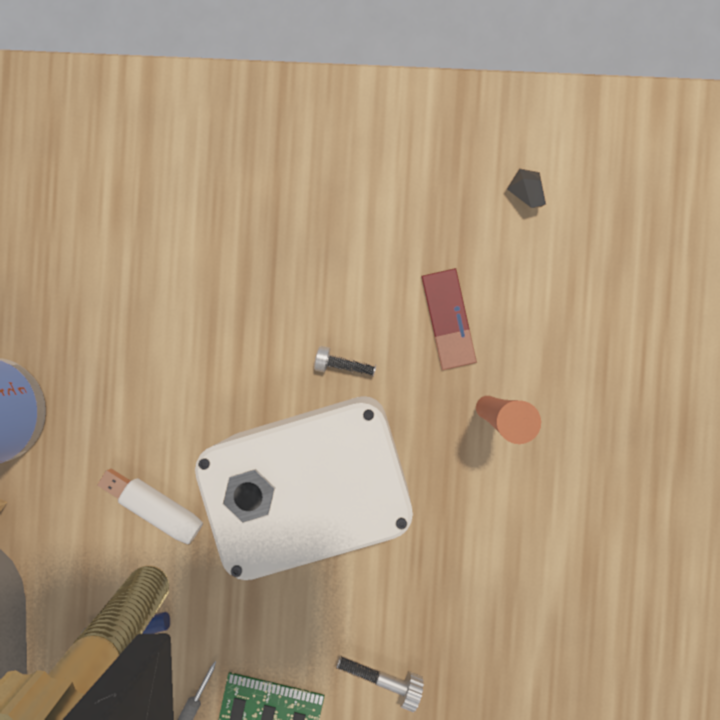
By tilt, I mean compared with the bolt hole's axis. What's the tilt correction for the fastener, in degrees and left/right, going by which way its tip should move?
5° right
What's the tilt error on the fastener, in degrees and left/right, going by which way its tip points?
5° left
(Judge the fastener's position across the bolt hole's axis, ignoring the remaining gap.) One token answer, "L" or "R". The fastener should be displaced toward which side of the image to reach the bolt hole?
R
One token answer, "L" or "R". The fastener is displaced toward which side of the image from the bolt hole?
L
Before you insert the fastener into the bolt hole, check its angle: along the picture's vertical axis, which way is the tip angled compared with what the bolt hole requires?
Up
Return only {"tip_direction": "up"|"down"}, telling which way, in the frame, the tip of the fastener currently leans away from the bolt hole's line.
{"tip_direction": "up"}
